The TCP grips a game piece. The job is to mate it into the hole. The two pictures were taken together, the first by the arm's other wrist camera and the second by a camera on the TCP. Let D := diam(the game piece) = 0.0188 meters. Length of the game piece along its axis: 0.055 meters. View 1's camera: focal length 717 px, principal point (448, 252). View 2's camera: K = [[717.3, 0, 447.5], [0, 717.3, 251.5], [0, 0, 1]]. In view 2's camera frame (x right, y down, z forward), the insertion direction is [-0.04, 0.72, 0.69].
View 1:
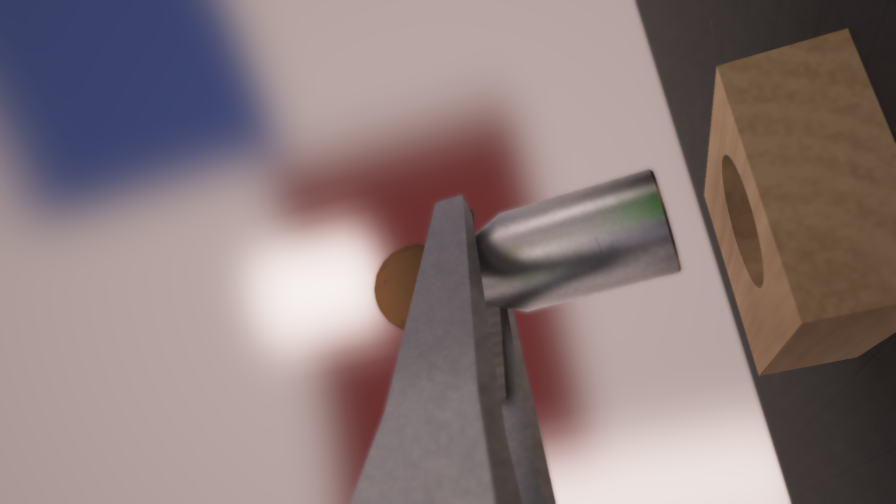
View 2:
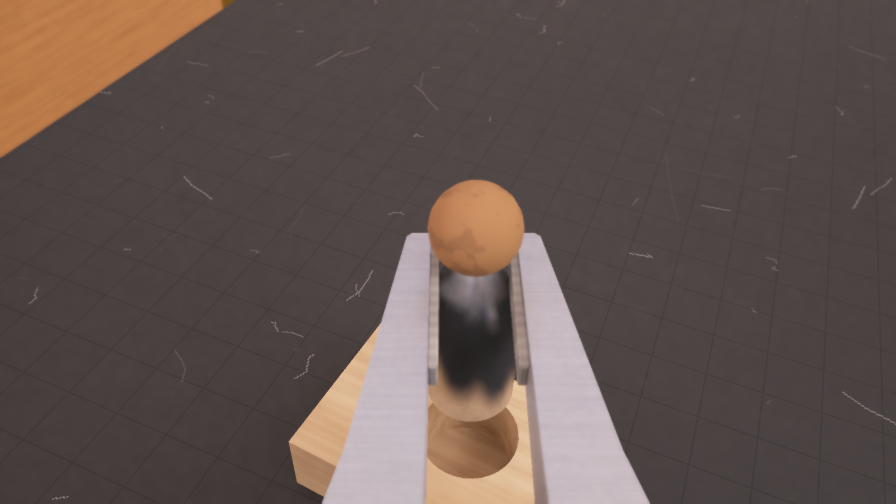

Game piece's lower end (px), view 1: (666, 220)
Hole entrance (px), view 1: (741, 221)
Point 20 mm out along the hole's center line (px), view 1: (619, 250)
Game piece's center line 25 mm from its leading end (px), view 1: (528, 258)
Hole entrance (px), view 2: (468, 432)
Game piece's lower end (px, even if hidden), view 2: (470, 386)
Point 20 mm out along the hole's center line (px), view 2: (475, 380)
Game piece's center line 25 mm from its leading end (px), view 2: (472, 310)
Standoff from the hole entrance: 11.1 mm
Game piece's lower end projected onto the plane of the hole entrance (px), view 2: (467, 414)
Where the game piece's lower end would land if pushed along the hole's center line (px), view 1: (733, 203)
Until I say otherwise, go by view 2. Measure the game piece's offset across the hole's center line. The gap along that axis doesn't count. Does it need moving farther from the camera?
No.
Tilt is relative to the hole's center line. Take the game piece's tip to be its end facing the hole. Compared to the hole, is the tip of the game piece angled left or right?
Right.
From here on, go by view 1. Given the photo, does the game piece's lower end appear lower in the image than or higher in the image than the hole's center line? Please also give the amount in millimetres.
3.1 mm higher
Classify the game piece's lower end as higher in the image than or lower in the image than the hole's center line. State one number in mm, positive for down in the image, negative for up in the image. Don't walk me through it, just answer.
-3.1
